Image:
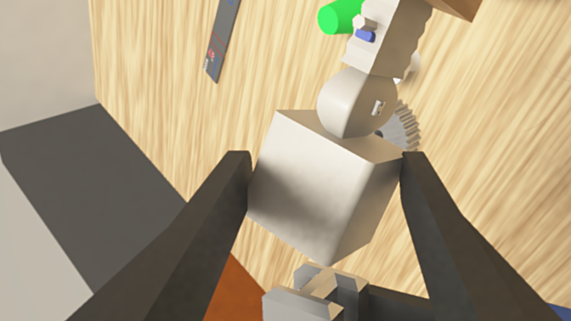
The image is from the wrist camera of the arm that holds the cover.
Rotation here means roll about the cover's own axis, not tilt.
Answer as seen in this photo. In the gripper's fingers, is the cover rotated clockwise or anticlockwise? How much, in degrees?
clockwise, 28.5°
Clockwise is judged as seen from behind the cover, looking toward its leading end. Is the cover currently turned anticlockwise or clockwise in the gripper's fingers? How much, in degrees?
clockwise, 28.5°
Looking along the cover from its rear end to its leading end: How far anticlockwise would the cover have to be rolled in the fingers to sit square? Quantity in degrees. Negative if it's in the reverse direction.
28.5
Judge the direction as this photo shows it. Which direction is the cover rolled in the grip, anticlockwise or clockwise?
clockwise
